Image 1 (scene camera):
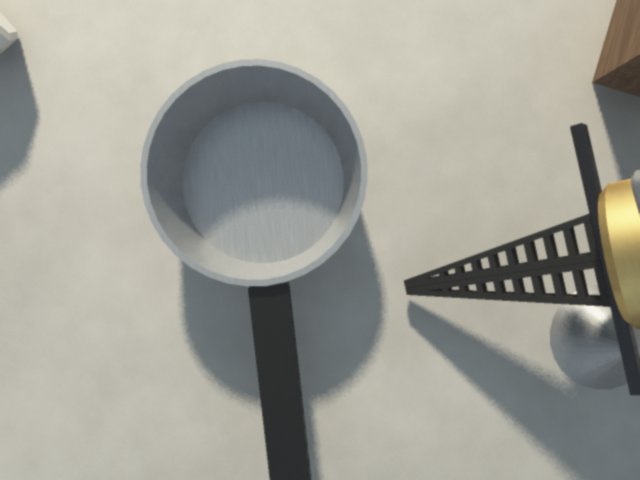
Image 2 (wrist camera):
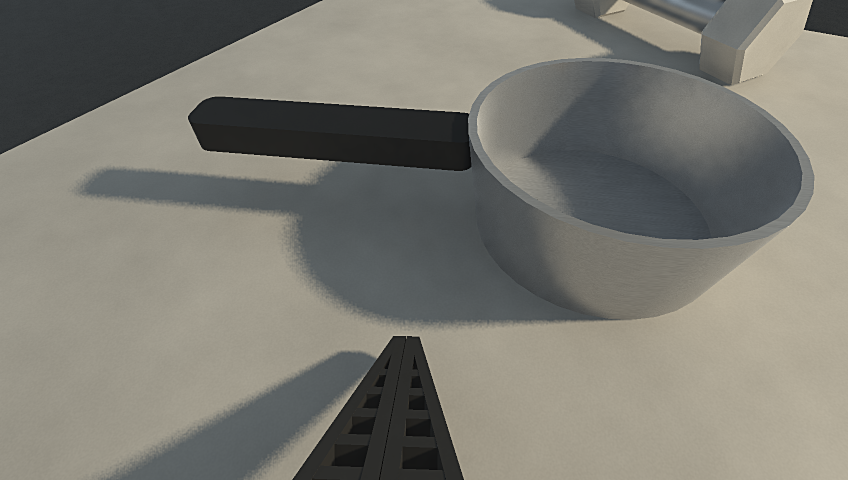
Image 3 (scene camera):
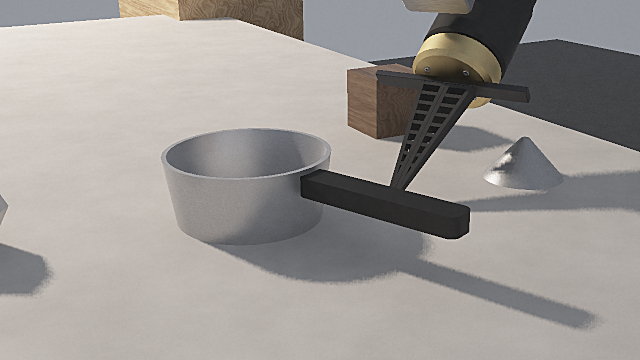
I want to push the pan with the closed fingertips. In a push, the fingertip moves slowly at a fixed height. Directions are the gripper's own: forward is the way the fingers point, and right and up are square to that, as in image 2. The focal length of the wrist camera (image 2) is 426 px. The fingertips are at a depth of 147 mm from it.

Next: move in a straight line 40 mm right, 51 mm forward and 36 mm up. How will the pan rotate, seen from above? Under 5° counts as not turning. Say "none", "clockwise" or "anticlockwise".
clockwise

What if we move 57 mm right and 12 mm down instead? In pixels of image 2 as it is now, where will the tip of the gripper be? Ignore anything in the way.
[569, 380]
